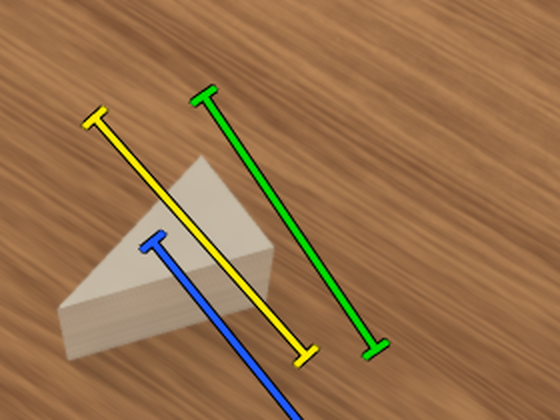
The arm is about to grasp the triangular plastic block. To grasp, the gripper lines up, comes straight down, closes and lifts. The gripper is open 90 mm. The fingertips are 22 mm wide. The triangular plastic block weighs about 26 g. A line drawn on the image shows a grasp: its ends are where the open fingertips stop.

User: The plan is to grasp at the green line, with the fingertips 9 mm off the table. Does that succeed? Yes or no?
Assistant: No
